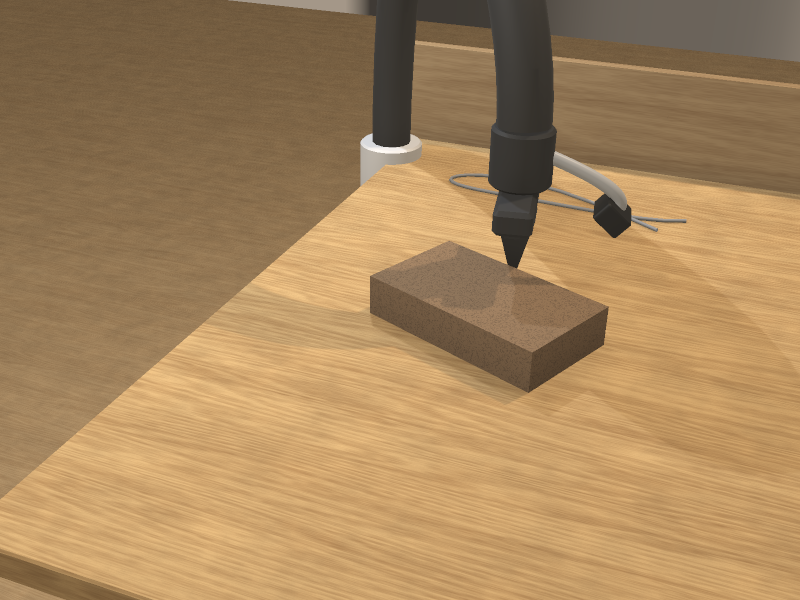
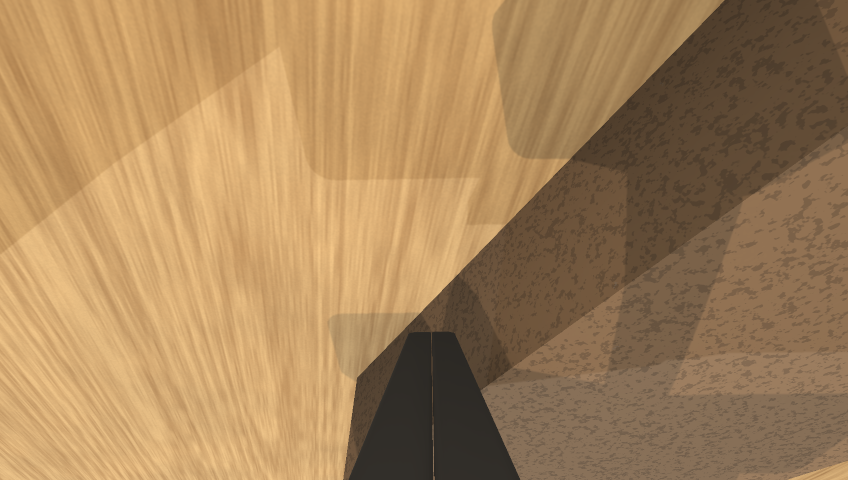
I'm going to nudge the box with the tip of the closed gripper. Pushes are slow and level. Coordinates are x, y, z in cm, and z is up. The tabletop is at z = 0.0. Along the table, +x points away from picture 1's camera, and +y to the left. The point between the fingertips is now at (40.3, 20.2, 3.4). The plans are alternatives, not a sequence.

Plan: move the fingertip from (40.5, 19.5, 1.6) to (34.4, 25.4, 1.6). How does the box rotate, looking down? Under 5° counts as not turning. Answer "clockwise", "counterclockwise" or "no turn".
counterclockwise

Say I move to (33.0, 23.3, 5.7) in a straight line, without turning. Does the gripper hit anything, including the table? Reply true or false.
true

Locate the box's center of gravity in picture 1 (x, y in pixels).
(485, 309)
